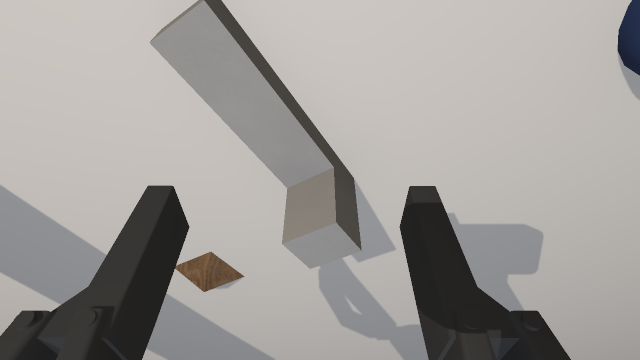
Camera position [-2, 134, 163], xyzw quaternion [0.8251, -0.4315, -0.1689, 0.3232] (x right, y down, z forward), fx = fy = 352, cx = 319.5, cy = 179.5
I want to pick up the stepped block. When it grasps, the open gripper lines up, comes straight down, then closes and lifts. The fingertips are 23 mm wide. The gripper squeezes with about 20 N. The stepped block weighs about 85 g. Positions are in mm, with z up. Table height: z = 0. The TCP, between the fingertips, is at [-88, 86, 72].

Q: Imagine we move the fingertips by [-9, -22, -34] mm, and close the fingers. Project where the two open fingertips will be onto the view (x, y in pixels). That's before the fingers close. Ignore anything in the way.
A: [240, 184] and [412, 184]

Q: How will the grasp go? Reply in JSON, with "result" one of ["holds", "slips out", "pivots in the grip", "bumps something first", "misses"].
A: {"result": "slips out"}
